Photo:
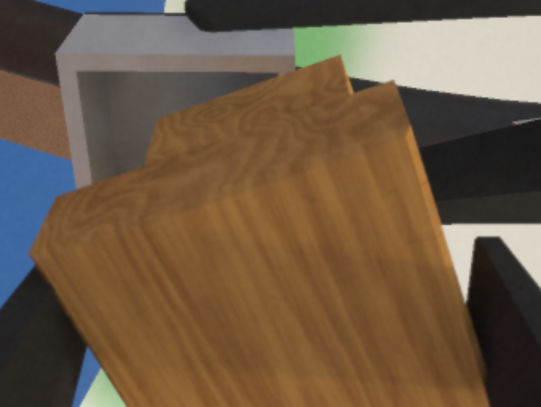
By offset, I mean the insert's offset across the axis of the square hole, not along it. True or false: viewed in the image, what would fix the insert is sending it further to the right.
False

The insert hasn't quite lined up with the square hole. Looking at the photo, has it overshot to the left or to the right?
It has overshot to the right.

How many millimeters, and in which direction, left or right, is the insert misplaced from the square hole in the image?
18 mm, right

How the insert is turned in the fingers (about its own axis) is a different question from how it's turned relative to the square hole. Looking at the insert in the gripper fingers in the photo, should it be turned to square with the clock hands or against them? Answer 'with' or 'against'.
with

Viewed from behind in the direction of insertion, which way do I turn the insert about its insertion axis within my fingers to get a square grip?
Clockwise

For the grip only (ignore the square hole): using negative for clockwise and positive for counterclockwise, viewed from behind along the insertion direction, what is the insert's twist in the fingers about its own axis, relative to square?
20.2°

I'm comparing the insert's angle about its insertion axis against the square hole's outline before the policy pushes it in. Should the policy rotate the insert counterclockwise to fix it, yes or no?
No.

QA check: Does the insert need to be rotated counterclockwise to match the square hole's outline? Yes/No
No

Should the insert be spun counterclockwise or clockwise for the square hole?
Clockwise
